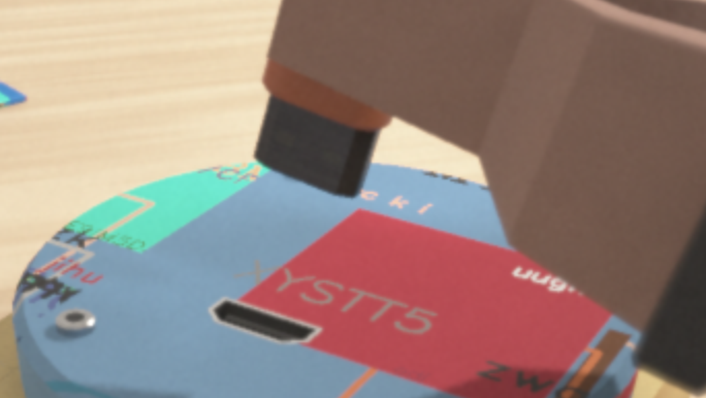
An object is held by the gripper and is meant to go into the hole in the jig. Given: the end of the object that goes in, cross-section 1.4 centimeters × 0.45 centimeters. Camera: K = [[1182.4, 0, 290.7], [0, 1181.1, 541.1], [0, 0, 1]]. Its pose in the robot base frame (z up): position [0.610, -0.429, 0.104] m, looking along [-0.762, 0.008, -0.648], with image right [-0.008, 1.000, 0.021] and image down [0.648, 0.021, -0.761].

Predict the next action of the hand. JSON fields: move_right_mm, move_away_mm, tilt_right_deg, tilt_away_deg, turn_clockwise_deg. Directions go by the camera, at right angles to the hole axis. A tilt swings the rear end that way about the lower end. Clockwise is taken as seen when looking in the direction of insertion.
{"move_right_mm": -5.4, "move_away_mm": 0.3, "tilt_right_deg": -15, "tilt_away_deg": -6, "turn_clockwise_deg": 11}

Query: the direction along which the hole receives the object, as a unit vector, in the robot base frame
[0.00, 0.00, -1.00]

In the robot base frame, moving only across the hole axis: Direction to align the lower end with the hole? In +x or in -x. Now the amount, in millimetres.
-x, 0.2 mm

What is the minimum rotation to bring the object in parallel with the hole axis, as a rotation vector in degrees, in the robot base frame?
[15, 6, 0]
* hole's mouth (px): x=260, y=322
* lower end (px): x=304, y=178
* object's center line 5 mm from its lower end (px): x=315, y=138
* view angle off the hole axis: 60 deg
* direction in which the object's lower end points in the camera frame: [-0.28, 0.79, 0.55]
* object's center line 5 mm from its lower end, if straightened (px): x=305, y=138
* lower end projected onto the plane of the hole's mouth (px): x=299, y=324
